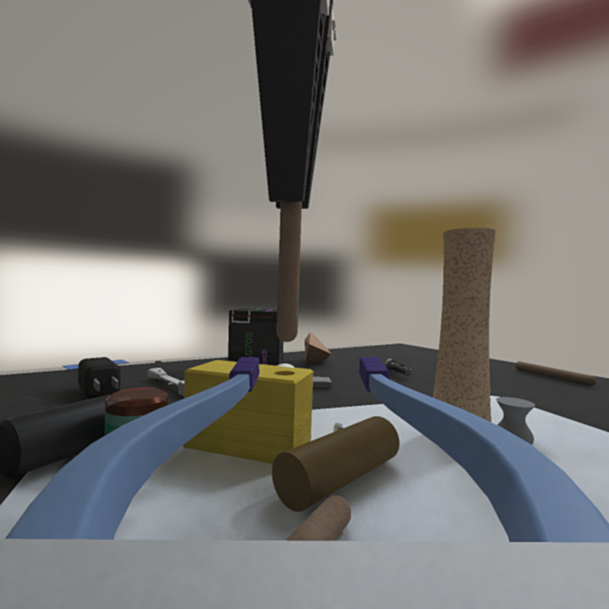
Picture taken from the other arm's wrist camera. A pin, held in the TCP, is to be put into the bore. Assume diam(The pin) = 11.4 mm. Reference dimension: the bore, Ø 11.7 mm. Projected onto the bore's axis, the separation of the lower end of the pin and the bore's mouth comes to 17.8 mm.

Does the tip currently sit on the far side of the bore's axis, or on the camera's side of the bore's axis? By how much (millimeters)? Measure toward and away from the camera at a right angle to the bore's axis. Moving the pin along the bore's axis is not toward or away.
Can't tell exactly from this view: somewhere between 7 mm to the camera's side and 4 mm to the far side. A closer look or another angle would help.
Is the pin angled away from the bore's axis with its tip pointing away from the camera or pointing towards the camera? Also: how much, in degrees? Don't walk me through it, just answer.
0°
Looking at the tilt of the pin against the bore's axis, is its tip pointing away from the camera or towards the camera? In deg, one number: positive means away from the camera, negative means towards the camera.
0
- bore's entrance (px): (284, 372)
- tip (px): (286, 341)
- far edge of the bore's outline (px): (284, 370)
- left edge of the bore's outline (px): (273, 372)
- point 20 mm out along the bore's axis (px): (285, 336)
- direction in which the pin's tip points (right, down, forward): [-0.03, 1.00, 0.03]
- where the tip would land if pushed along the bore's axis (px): (285, 374)
